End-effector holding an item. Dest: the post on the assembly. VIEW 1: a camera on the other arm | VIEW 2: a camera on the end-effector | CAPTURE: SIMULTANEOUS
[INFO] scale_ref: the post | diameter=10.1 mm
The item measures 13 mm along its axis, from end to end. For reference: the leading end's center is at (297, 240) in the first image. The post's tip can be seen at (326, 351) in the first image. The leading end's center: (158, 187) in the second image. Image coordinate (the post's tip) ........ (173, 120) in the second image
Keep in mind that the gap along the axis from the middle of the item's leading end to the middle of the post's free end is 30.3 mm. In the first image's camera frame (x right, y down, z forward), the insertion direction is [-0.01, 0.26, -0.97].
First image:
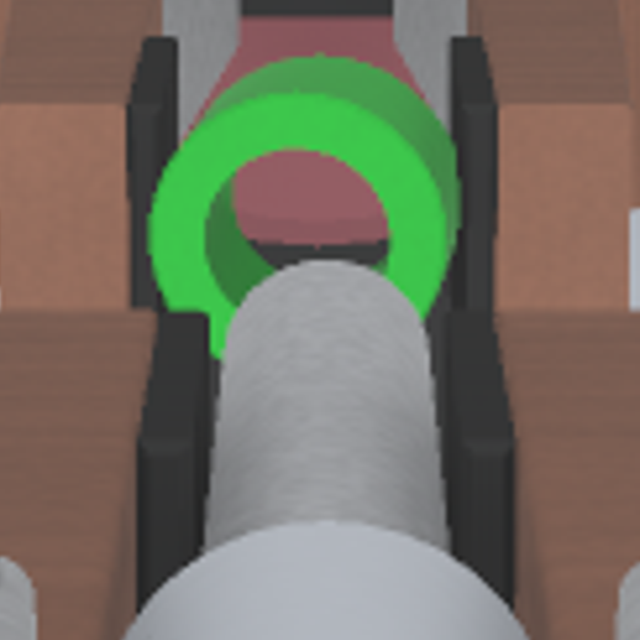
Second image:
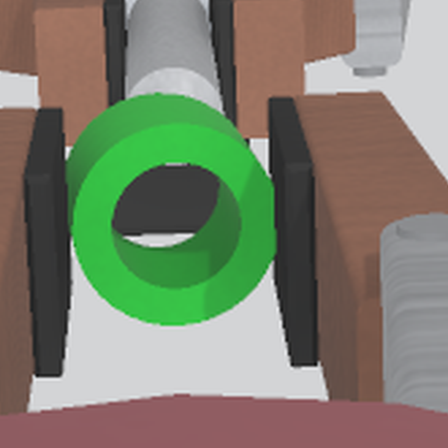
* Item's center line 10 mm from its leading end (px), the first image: (315, 206)
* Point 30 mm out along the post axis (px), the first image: (326, 234)
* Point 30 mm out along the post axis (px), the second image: (178, 191)
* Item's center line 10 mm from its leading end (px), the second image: (171, 216)
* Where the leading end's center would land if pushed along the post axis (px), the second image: (157, 117)
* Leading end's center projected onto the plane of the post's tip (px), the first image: (292, 359)
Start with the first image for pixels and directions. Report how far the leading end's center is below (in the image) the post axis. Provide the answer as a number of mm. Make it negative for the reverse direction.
0
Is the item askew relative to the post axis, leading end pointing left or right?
Left
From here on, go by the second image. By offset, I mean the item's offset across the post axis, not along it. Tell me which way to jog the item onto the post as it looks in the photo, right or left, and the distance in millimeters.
Right, 2 millimeters
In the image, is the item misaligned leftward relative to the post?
Yes
